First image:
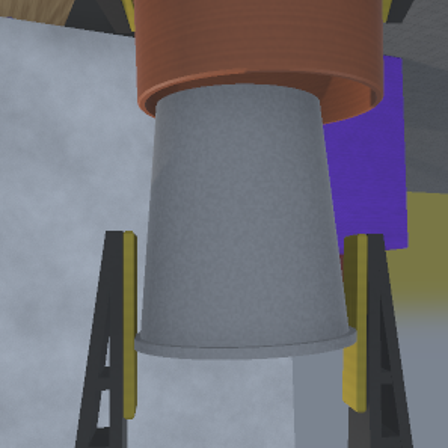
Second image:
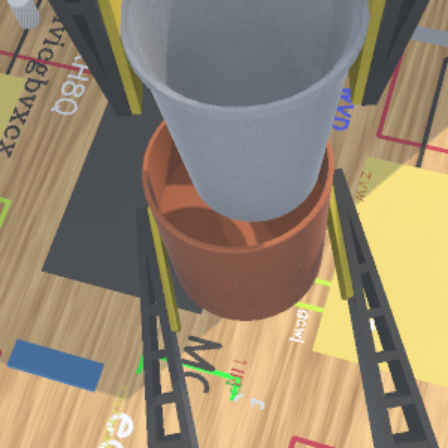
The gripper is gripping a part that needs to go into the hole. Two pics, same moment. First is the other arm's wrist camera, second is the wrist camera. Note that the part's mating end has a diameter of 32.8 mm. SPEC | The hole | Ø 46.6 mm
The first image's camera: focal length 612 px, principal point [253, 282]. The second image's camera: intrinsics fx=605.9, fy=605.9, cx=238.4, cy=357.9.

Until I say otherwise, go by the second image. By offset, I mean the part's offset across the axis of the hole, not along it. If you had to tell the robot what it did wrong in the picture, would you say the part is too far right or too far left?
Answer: I'd say it's too far right.
